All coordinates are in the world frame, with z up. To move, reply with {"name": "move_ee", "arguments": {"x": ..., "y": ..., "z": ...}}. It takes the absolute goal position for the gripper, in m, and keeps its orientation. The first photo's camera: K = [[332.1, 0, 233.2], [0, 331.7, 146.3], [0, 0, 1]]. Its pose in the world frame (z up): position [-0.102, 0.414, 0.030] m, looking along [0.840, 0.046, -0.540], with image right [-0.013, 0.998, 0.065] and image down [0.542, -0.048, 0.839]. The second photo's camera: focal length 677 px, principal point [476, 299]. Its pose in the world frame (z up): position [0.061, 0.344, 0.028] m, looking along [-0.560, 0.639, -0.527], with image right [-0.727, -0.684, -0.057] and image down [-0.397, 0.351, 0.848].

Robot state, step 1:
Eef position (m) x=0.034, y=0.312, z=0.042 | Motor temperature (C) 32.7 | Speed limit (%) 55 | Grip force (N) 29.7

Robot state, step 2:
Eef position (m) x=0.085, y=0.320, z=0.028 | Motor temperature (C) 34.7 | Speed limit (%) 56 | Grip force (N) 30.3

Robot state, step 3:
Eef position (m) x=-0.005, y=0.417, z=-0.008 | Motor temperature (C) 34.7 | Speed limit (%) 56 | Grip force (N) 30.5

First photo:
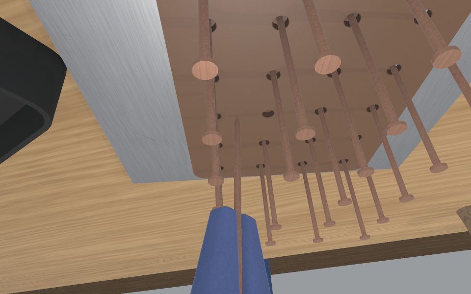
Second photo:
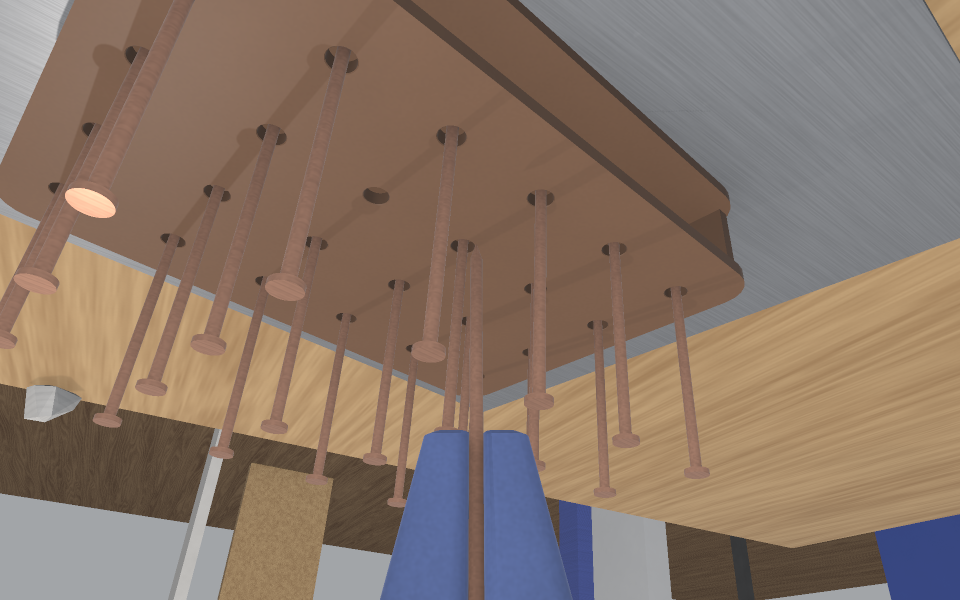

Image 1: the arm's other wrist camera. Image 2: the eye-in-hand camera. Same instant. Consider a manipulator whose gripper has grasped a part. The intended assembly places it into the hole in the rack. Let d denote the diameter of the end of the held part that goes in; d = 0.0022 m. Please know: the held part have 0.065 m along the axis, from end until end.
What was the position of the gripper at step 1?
x=0.034, y=0.312, z=0.042
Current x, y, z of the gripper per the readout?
x=-0.005, y=0.417, z=-0.008
